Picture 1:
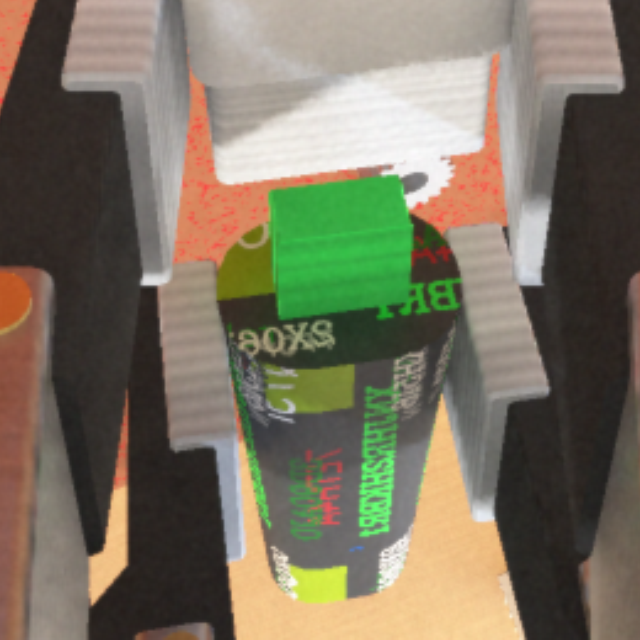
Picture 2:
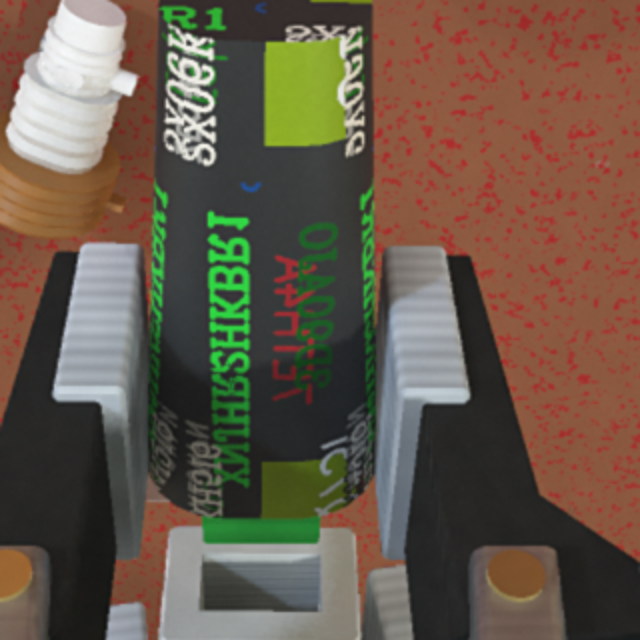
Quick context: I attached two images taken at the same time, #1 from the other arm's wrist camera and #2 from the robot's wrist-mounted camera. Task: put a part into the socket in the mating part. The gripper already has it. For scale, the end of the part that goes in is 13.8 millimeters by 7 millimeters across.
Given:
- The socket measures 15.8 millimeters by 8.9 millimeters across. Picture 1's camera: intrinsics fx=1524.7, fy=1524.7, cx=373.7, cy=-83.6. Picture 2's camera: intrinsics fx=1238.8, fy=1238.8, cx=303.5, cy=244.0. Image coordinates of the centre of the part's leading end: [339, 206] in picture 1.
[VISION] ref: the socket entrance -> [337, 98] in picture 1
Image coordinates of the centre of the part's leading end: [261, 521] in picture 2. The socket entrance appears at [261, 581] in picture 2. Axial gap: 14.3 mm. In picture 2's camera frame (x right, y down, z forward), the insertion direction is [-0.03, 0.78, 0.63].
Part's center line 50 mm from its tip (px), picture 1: [337, 467]
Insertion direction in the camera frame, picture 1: [0.02, -0.76, -0.65]
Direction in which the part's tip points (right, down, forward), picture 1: [0.02, -0.76, -0.65]
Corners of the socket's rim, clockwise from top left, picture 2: [202, 553], [321, 554], [322, 611], [198, 610]
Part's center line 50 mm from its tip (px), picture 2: [264, 189]
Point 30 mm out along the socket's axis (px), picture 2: [262, 422]
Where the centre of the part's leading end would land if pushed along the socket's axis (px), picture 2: [260, 592]
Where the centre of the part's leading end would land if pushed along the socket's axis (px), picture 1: [340, 111]

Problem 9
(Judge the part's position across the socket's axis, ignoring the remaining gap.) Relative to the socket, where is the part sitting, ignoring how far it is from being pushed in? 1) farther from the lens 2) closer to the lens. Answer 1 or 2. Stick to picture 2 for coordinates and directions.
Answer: 2

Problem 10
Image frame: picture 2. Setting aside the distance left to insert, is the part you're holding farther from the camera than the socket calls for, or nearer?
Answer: Nearer
